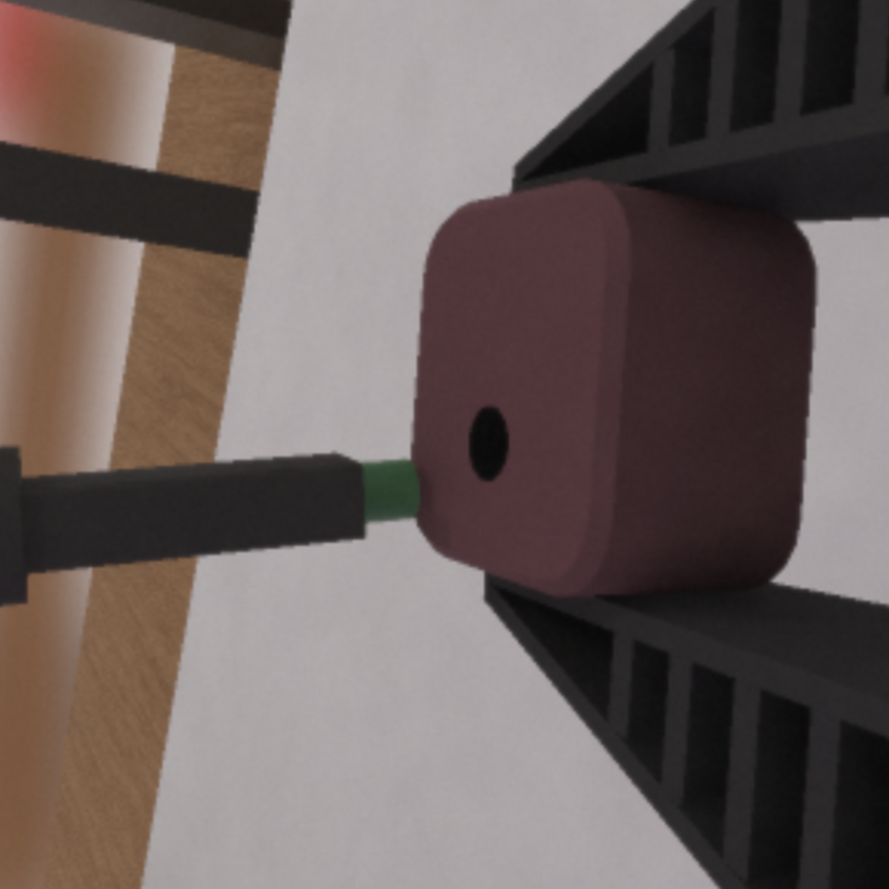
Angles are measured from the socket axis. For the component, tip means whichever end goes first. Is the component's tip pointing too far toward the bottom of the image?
No
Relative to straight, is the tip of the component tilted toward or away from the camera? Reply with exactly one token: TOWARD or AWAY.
TOWARD
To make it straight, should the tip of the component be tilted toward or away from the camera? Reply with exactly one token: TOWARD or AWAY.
AWAY
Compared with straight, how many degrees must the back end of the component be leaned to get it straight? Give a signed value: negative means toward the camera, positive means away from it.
-10.3°
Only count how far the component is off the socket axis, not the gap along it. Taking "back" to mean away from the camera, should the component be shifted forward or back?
forward
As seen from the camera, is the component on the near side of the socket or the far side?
far
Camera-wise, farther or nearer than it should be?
Farther
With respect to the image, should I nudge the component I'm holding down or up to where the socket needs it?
up
